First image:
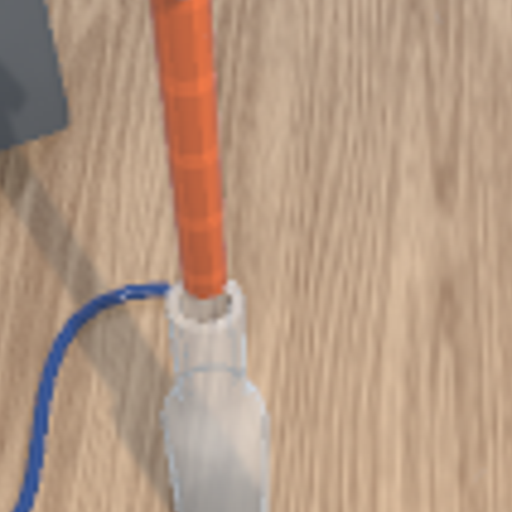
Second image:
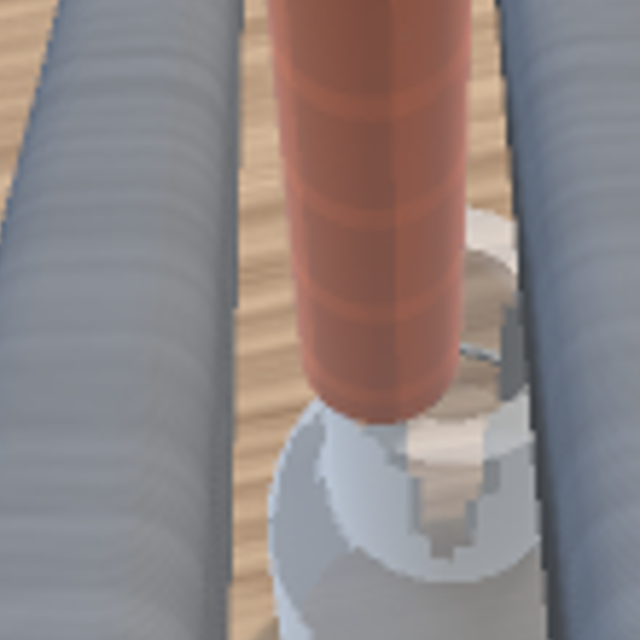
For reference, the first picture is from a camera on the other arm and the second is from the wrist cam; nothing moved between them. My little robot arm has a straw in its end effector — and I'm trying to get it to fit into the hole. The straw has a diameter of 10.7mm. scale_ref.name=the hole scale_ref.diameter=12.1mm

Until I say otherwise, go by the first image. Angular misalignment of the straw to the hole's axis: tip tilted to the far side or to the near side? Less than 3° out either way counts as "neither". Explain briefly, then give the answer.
Tip at (204, 280)
50 mm back along its center line: (188, 94)
If it were straight, that would be at (188, 94)
The difference has a component of 0.0 px to the near side
At about 3.81 px/mm, that's 0.0 / 3.81 = 0.0 mm
Its top leans asin(0.0 / 50) = 0° that way
Answer: neither
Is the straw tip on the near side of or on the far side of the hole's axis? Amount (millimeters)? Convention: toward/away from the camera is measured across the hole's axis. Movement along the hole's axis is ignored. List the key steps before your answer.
The first image: tip at (204, 280), hole at (204, 301)
The second image: tip at (379, 346), hole at (450, 332)
Let g be the gap along the axis, d the offset away from the first image's camera, and s the offset to the right in the first image
s ≈ 0.4 mm
In the first image it looks 4.7 mm out along the axis: 0.65 g + 0.76 d = 4.7
In the second image it looks -4.7 mm across the axis (right is positive): -0.92 d - 0.39 s = -4.7
Solving: g = 1.5 mm, d = 4.9 mm
Answer: far side, 4.9 mm
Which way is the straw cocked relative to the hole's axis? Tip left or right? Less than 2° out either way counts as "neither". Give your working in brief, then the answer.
Tip at (204, 280)
50 mm back along its center line: (188, 94)
If it were straight, that would be at (188, 94)
The difference has a component of 0.0 px right
At about 5.4 px/mm, that's 0.0 / 5.4 = 0.0 mm
Its top leans asin(0.0 / 50) = 0° that way
Answer: neither
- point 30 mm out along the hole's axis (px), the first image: (196, 202)
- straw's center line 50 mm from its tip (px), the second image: (370, 54)
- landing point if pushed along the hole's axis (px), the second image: (380, 352)
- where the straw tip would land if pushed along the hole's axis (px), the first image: (205, 285)
